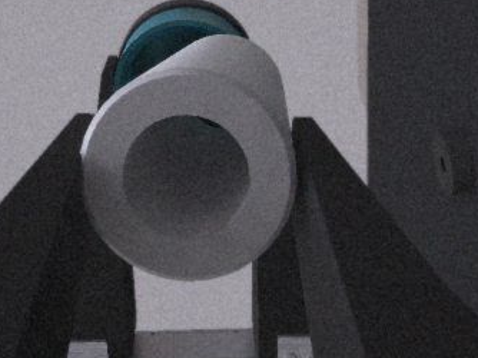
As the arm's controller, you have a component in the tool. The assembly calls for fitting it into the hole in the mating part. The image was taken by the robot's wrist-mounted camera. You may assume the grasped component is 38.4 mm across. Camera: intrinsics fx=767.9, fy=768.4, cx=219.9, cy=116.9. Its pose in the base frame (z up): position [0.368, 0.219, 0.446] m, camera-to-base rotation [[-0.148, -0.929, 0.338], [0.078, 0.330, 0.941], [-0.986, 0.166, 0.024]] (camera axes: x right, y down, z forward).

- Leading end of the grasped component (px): (223, 94)
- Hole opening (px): (185, 91)
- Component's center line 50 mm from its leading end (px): (212, 119)
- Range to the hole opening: 25.0 cm
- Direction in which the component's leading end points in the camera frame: [0.06, -0.16, 0.99]
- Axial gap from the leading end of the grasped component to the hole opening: 4 mm
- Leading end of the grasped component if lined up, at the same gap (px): (185, 95)
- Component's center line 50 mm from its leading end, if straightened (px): (229, 146)
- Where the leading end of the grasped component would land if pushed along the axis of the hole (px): (223, 91)
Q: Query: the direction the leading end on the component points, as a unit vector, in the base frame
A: [0.47, 0.88, -0.06]
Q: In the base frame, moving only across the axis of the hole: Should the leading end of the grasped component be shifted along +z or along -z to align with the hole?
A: +z
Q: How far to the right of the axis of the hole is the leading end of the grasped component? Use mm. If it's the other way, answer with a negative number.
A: +12
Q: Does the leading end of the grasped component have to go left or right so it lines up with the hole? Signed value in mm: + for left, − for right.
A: +12
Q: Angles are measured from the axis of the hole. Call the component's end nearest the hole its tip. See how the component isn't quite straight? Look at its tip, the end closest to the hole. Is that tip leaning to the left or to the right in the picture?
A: Right
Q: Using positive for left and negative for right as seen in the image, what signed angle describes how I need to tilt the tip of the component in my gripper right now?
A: 5°
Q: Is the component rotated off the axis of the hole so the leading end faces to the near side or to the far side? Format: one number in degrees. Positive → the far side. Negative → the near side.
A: +8
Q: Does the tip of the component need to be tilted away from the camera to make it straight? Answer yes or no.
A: no
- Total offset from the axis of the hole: 12 mm
